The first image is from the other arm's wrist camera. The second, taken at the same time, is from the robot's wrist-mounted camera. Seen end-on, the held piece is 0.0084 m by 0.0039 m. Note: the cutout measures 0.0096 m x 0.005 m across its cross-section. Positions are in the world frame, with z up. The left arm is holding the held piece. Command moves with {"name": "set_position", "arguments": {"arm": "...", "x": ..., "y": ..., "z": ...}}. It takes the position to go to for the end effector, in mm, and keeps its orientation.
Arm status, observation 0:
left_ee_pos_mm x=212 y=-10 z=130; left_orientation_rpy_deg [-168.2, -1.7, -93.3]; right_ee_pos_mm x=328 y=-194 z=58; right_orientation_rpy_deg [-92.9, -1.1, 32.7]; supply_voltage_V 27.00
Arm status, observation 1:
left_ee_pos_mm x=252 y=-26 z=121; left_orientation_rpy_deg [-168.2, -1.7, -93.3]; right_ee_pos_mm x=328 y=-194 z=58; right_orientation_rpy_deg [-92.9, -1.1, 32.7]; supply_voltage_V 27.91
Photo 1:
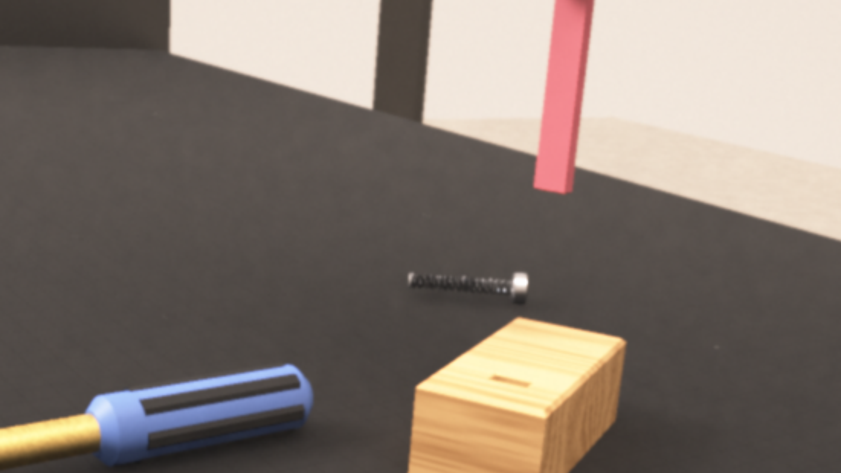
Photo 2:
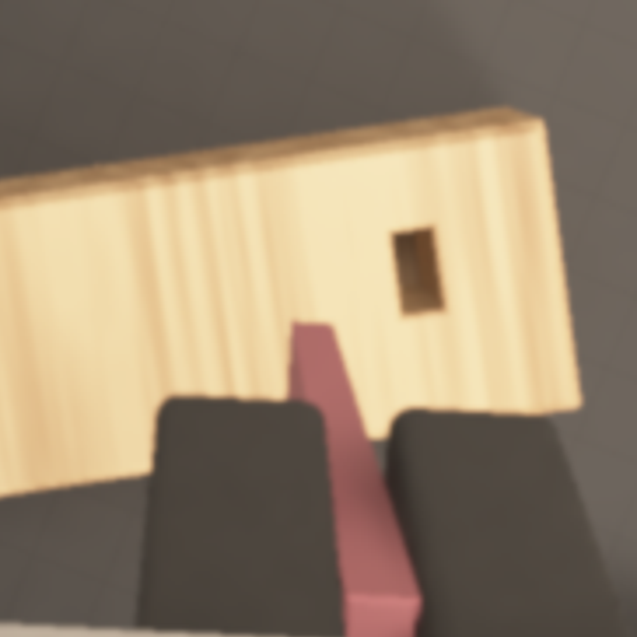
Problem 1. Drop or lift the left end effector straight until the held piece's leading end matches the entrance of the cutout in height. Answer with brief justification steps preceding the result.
Now at x=252 y=-26 z=121
Move by x=0 y=0 z=-45
x: 252 + 0 = 252
y: -26 + 0 = -26
z: 121 - 45 = 76
=> {"name": "set_position", "arguments": {"arm": "left", "x": 252, "y": -26, "z": 76}}

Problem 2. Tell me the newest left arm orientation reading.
[-168.2, -1.7, -93.3]

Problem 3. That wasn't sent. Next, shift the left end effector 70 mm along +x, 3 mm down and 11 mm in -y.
{"name": "set_position", "arguments": {"arm": "left", "x": 322, "y": -37, "z": 118}}
